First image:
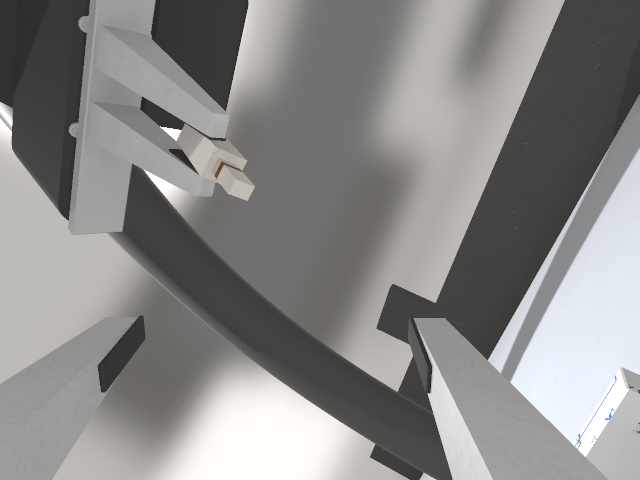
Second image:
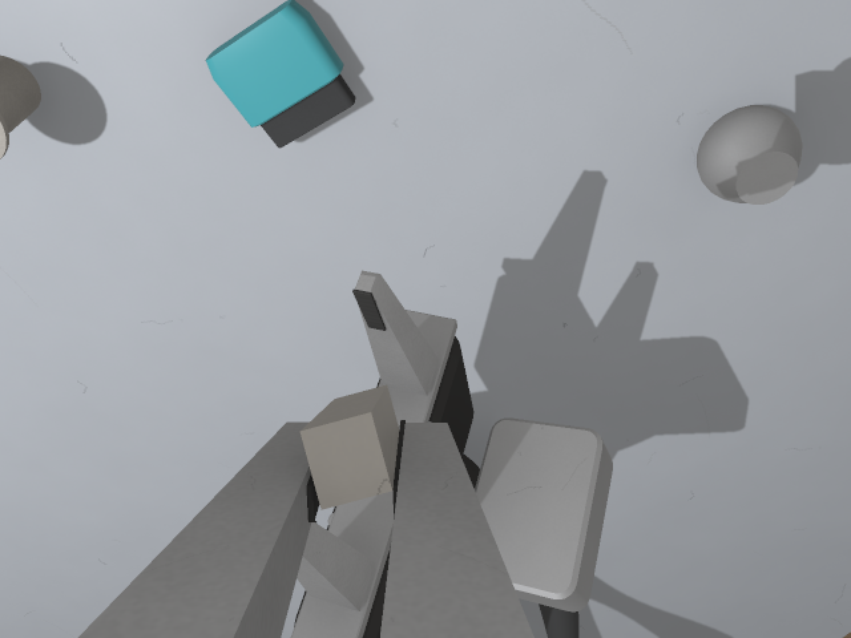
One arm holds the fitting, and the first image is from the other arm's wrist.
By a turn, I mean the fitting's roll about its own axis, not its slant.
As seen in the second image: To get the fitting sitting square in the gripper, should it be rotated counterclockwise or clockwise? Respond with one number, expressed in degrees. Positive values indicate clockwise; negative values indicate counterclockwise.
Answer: 15
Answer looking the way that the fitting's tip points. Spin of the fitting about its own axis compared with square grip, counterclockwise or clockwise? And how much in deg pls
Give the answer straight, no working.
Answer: 15 degrees counterclockwise
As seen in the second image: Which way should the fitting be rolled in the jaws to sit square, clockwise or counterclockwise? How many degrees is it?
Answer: 15 degrees clockwise
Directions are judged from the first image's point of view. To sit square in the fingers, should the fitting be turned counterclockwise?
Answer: yes
